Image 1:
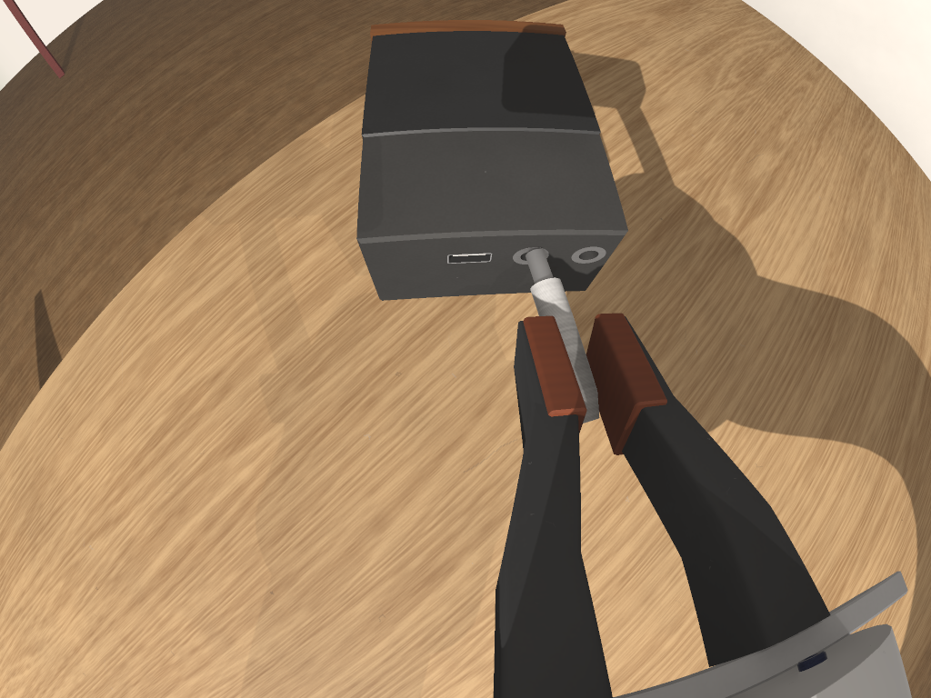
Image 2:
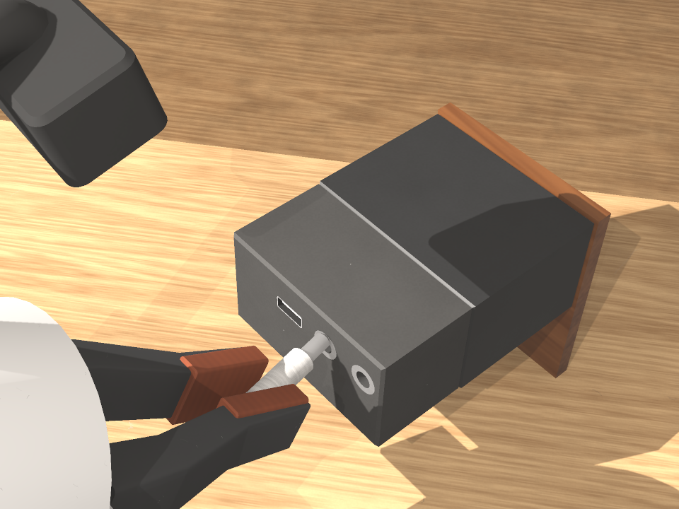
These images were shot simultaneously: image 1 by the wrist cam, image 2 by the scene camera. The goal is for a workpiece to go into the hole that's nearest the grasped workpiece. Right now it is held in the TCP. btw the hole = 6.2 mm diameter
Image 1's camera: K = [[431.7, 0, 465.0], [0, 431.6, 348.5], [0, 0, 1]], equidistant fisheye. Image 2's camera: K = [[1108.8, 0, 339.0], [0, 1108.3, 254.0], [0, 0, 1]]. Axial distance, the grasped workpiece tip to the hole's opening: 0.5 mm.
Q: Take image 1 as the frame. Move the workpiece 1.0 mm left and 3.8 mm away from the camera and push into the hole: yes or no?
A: No. Swing the workpiece's tail end 10.0° left and 2.6° toward the camera, pivoting on its tip. Then make that move, and push it straight in.
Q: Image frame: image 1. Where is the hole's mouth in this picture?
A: x=530, y=256
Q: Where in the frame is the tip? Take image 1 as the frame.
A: x=533, y=251
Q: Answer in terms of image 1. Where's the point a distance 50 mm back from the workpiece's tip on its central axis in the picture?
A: x=588, y=420
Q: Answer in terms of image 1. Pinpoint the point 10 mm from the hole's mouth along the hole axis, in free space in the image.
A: x=535, y=286
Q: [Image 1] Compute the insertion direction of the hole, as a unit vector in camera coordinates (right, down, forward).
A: [-0.07, -0.96, 0.27]
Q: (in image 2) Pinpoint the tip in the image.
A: x=324, y=338
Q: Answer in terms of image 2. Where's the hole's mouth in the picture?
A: x=325, y=345
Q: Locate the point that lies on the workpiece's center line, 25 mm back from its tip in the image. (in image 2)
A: x=273, y=386
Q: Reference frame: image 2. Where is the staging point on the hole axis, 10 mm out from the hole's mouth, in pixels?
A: x=301, y=360
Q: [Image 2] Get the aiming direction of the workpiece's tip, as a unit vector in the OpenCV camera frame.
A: [0.62, -0.56, 0.55]
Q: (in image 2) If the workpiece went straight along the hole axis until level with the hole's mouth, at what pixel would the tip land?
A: x=325, y=337
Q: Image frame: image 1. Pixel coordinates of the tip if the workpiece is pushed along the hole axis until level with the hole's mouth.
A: x=533, y=249
